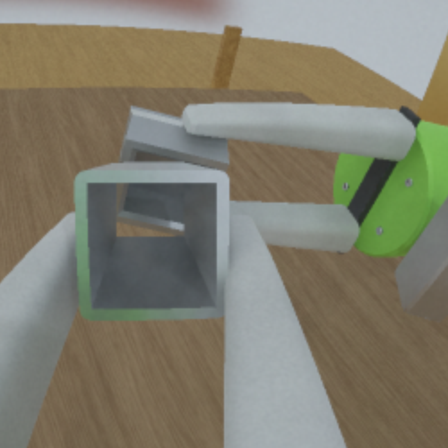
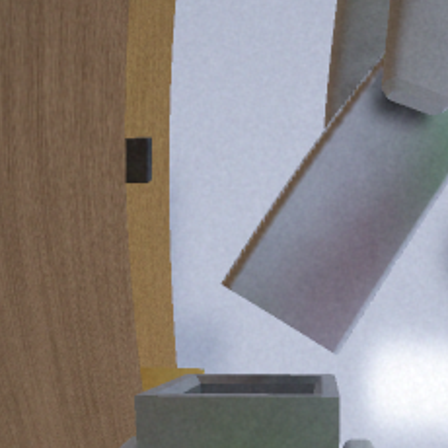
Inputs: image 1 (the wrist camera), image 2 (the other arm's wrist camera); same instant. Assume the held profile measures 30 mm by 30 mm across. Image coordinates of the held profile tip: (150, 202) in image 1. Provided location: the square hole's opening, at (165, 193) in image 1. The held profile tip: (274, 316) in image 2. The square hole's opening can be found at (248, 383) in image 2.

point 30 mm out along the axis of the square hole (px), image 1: (160, 242)
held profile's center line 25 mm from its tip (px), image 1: (150, 211)
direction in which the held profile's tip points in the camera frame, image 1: [-0.15, -0.05, 0.99]
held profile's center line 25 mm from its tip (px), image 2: (329, 230)
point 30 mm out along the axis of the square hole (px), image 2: (249, 254)
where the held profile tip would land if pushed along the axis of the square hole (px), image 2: (274, 380)
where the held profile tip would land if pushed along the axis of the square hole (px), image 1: (153, 179)
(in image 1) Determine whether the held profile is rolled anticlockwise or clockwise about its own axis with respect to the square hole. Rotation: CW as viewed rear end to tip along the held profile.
anticlockwise
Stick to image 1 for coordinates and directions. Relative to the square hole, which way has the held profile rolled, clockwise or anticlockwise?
anticlockwise
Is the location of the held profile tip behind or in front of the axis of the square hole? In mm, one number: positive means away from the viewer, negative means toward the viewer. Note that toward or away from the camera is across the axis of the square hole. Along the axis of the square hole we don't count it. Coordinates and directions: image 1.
-6
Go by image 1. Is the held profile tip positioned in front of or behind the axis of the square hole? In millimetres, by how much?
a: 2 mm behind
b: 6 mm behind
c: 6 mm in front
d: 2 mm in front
c
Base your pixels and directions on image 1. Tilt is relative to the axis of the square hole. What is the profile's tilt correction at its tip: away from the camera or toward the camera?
The tip needs 31.6° toward the camera.
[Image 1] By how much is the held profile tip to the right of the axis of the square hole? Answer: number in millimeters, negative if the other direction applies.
-5
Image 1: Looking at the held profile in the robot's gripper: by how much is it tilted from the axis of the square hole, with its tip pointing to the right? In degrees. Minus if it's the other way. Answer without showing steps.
-2.0
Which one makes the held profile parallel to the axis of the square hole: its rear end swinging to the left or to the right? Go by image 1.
left
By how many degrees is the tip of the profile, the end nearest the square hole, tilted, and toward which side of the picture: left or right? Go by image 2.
31.6° to the left
